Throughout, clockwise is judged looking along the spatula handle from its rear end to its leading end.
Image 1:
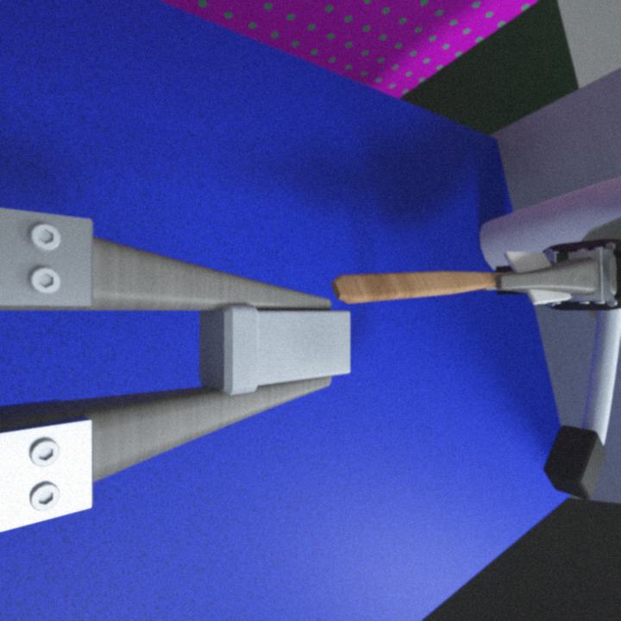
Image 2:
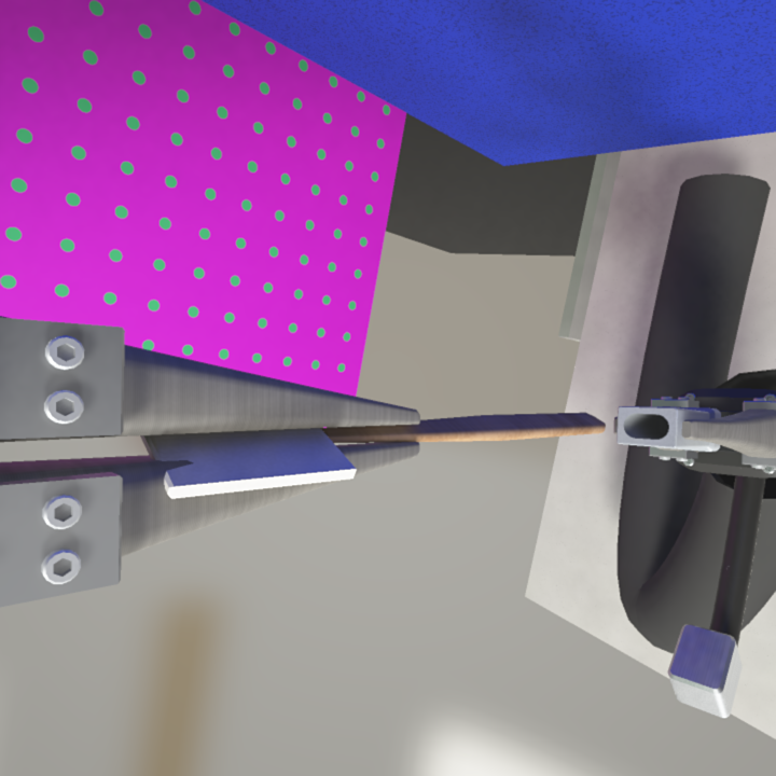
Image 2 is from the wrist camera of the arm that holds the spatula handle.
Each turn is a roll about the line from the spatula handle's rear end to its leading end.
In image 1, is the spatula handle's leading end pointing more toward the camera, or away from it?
toward
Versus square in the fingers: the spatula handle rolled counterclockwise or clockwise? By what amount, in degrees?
29.3° clockwise
